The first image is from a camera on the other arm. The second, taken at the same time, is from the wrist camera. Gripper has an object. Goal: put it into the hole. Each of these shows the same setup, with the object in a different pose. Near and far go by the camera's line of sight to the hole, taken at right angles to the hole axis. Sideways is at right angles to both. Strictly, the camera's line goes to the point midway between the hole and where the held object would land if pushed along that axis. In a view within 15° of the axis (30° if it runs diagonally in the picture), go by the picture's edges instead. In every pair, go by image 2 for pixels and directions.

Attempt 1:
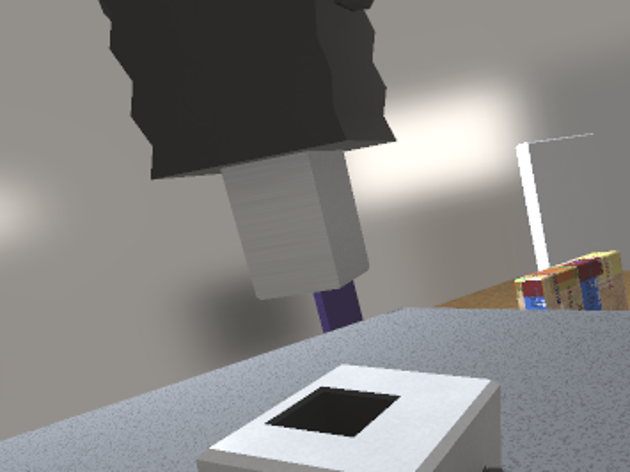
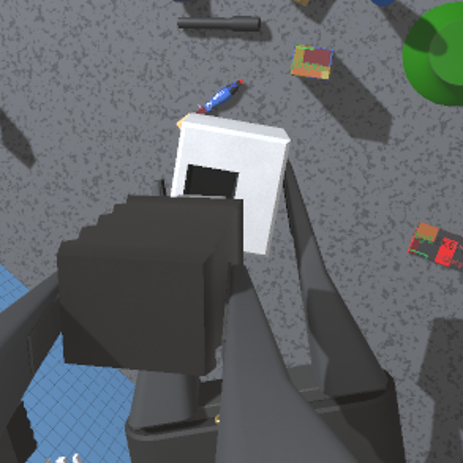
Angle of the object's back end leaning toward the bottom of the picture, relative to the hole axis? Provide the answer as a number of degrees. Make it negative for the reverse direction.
1
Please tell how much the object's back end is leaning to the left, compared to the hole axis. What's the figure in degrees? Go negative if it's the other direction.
9
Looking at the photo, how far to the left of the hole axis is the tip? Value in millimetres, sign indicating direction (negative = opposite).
0.5
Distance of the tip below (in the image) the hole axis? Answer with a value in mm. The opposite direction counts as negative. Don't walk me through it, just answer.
2.0
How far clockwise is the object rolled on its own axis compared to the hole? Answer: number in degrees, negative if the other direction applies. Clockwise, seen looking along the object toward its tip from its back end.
-10

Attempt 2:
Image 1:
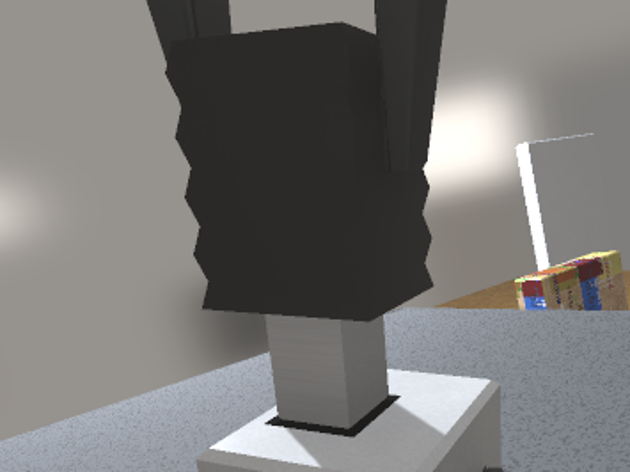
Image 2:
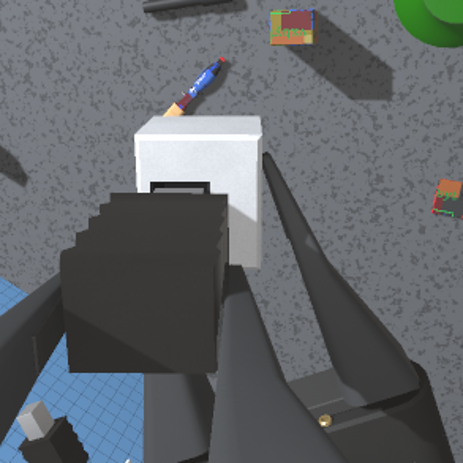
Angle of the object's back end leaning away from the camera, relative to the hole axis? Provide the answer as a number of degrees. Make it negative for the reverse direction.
0
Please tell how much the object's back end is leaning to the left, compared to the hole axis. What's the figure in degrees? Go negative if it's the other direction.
0
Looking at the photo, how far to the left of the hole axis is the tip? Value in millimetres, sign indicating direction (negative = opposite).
0.0
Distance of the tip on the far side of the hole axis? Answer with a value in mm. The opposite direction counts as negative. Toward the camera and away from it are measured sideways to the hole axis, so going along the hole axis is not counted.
0.0
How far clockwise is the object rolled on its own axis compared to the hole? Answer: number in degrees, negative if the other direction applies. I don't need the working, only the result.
0

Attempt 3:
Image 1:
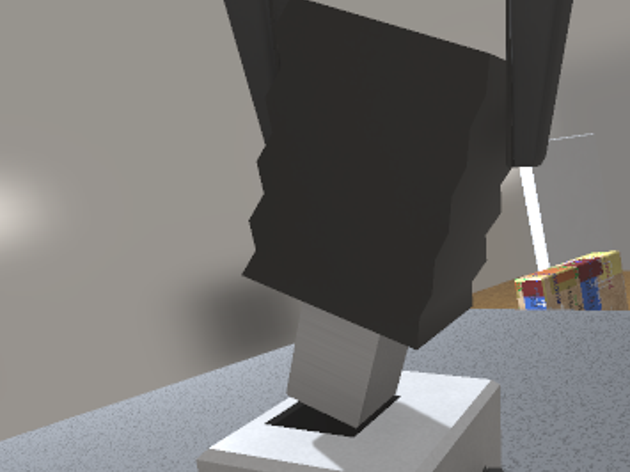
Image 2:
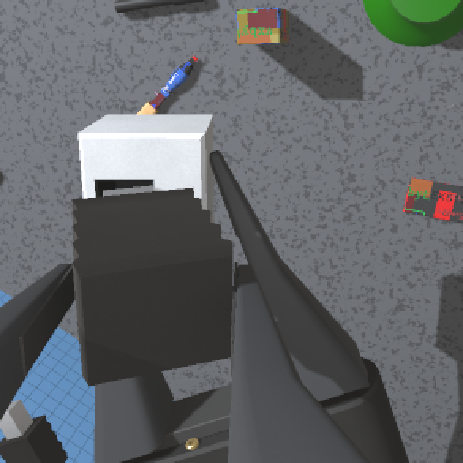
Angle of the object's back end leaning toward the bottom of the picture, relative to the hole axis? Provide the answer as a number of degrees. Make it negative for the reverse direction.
1
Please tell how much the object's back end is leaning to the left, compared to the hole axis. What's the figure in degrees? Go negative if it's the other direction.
-19
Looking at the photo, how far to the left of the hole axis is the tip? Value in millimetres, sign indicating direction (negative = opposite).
-1.8
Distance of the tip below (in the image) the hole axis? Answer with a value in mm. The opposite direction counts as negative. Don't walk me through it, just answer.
-0.3
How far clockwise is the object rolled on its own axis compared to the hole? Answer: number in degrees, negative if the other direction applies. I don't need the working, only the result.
0
